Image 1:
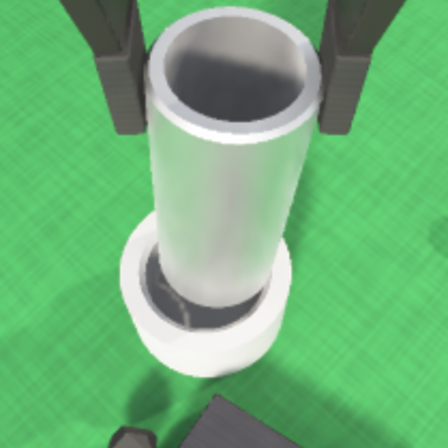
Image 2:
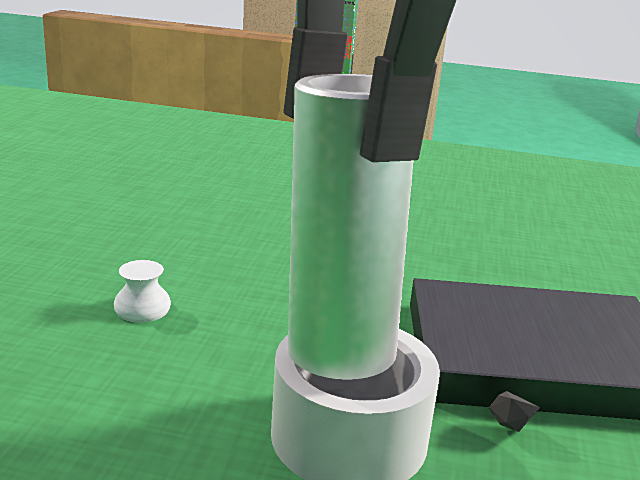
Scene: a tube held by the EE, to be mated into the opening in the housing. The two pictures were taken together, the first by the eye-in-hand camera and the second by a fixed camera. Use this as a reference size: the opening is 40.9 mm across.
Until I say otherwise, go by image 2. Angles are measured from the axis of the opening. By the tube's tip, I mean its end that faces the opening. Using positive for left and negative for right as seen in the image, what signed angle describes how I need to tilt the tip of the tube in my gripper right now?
2°
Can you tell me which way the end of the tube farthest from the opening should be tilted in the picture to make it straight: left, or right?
Right
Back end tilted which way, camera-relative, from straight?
Away from the camera.
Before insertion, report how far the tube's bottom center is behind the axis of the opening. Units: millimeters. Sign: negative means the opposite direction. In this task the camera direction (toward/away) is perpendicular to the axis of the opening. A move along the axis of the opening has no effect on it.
1
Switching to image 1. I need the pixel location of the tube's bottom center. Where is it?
(216,253)
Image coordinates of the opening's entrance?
(205,269)
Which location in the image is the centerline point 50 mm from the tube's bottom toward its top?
(224,173)
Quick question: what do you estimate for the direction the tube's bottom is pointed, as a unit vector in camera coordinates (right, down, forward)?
[-0.06, 0.40, 0.92]
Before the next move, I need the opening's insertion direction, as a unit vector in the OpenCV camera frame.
[0.00, 0.40, 0.92]
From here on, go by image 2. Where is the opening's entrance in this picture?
(357,361)
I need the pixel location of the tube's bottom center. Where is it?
(342,349)
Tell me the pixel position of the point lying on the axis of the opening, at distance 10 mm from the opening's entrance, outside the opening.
(360,336)
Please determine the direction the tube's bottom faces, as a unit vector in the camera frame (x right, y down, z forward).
[-0.04, 0.93, 0.36]
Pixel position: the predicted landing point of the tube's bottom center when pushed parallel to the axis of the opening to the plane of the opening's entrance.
(341,358)
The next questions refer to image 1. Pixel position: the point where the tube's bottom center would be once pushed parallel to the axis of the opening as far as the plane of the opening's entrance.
(217,257)
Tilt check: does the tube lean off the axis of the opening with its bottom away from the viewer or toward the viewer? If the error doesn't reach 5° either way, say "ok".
ok
